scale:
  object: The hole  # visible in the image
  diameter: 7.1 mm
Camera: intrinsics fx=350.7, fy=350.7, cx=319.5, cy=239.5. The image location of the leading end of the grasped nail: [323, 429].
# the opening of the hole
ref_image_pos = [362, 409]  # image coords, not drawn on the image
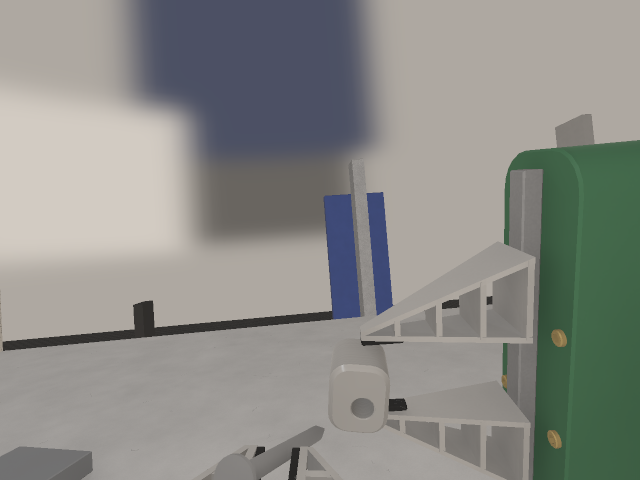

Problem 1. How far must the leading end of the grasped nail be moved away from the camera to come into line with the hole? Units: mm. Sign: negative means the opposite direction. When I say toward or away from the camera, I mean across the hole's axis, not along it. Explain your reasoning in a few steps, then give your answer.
Tip at [323, 429], hole at [362, 409]
Gap along the axis ≈ 0.3 mm
Pushed straight in, it lands at [323, 428]
Its miss has a component of 22.4 px farther from the camera
Scale that way ≈ 2.82 px/mm
Offset = 22.4 / 2.82 = 7.9 mm
Final answer: -7.9
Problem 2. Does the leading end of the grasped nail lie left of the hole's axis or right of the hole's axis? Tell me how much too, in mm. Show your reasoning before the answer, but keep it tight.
Tip at [323, 429], hole at [362, 409]
Gap along the axis ≈ 0.3 mm
Pushed straight in, it lands at [323, 428]
Its miss has a component of 38.0 px left
Scale that way ≈ 3.22 px/mm
Offset = 38.0 / 3.22 = 11.8 mm
Final answer: 11.8 mm left
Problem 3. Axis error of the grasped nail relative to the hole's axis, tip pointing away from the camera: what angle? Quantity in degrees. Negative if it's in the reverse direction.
27
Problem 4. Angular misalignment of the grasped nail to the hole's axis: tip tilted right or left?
right
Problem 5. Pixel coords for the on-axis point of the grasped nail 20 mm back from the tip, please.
[296, 444]
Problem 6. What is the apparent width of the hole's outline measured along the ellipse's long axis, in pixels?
23
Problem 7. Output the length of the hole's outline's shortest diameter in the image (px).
20
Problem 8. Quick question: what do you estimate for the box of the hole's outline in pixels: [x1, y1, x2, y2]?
[351, 398, 374, 419]
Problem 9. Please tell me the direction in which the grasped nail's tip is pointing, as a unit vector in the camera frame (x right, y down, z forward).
[0.37, 0.27, 0.89]
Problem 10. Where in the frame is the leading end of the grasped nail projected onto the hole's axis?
[362, 409]
